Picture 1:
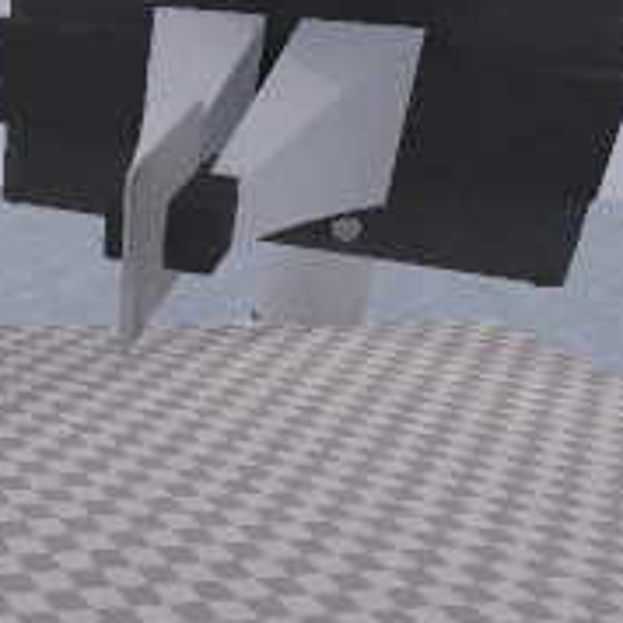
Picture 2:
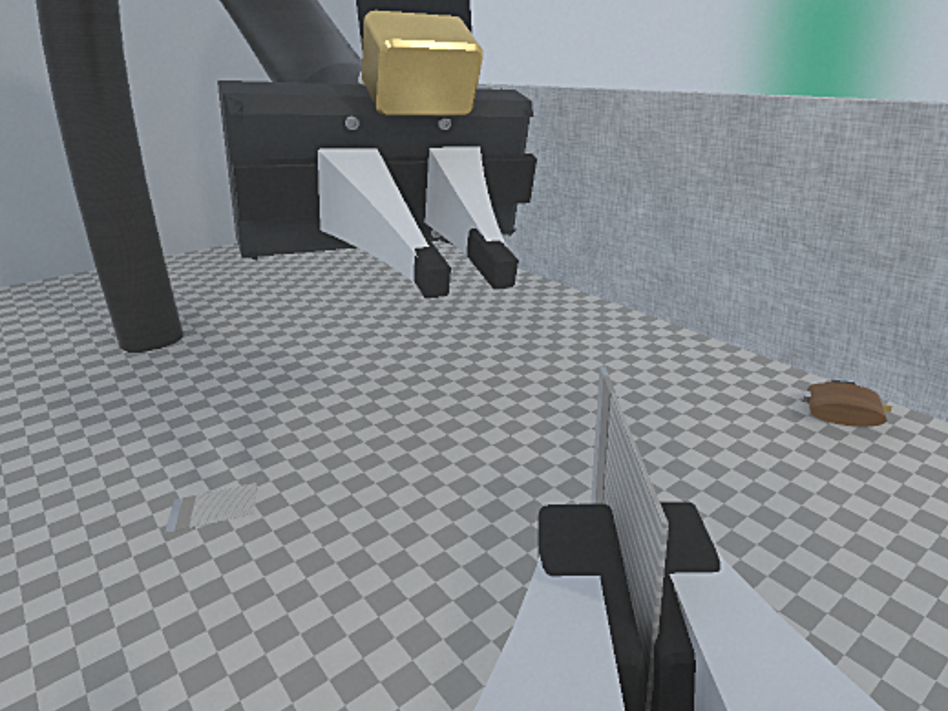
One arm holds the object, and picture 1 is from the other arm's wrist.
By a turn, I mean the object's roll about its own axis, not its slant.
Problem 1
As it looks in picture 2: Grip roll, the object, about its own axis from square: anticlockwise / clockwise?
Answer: clockwise

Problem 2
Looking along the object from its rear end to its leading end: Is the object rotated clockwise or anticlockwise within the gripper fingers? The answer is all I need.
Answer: clockwise

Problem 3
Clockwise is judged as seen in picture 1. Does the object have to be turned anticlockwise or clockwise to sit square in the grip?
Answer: clockwise

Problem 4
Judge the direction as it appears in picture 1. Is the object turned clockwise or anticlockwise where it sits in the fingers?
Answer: anticlockwise
